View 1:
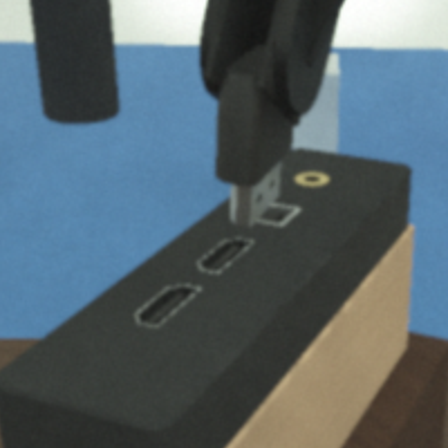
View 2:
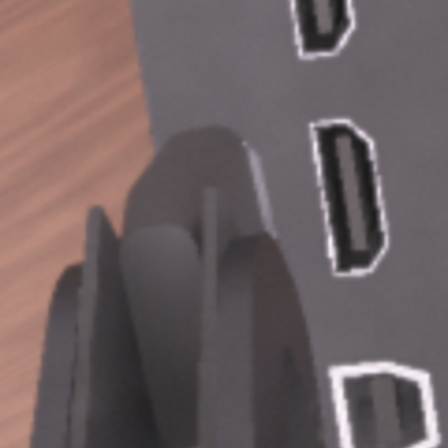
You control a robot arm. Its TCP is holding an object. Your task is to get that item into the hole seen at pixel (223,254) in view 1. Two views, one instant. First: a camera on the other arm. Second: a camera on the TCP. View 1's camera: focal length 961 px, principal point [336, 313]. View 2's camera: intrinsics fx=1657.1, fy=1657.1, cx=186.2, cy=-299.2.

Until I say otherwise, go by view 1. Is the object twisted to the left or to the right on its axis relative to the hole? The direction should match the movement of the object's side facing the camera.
Right
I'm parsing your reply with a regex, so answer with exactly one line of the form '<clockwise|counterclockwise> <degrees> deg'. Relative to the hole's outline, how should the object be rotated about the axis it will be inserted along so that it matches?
clockwise 4.1 deg
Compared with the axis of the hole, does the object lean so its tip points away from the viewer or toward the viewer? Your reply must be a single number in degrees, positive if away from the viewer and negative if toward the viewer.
4.2
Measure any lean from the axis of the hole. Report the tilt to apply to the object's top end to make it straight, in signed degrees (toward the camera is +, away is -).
-4.2°
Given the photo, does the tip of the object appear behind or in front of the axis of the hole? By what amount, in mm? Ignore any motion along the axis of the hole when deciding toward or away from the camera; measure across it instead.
In front, 8 mm
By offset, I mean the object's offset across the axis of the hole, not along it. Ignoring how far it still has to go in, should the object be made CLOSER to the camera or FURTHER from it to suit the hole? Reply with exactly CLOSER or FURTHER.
FURTHER
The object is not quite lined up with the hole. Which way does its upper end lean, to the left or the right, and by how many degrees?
To the right, 3.8°
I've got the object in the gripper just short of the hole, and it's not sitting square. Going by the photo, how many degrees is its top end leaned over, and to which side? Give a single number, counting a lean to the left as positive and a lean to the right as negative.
-3.8°
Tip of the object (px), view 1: [252, 210]
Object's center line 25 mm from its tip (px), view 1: [259, 73]
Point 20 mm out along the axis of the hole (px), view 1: [219, 154]
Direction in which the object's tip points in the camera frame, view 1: [-0.09, 0.84, 0.54]
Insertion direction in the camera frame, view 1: [-0.02, 0.87, 0.49]
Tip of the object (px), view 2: [246, 210]
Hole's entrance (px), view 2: [351, 196]
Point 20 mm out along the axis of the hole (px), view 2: [345, 281]
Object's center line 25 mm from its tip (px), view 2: [184, 325]
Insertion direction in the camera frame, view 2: [0.13, -0.06, 0.99]
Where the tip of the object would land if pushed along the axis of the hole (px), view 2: [257, 164]
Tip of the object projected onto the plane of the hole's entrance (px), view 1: [254, 271]
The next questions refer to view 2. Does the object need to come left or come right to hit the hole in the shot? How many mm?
Right, 9 mm
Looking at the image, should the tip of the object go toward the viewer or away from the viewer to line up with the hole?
Away
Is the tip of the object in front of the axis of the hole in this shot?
Yes
